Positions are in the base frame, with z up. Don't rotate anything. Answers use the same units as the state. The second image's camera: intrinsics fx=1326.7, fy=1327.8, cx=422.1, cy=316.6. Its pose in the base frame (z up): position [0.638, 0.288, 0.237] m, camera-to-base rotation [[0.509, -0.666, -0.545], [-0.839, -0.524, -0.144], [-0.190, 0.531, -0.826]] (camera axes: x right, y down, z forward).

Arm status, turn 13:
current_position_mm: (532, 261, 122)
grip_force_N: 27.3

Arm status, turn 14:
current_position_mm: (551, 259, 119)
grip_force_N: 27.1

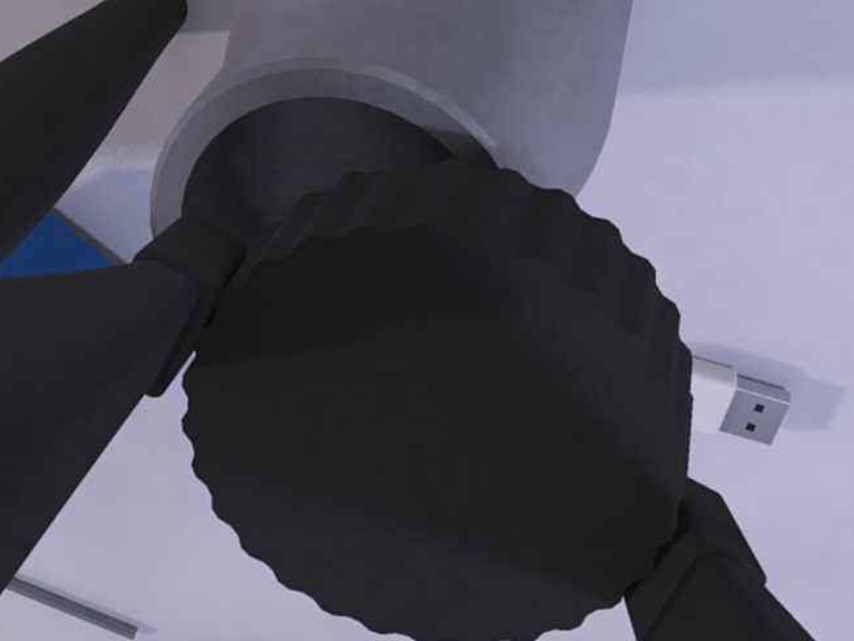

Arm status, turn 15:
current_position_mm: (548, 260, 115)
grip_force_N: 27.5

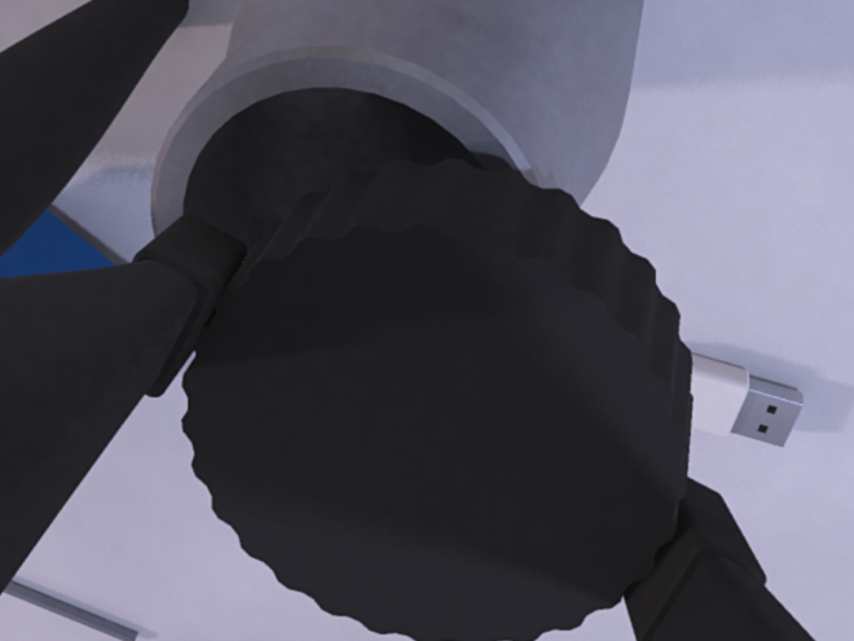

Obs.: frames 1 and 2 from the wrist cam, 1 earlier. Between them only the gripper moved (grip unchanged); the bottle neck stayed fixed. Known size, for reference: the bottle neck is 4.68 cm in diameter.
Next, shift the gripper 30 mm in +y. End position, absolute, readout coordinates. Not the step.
(548, 290, 115)
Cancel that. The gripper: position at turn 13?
(532, 261, 122)
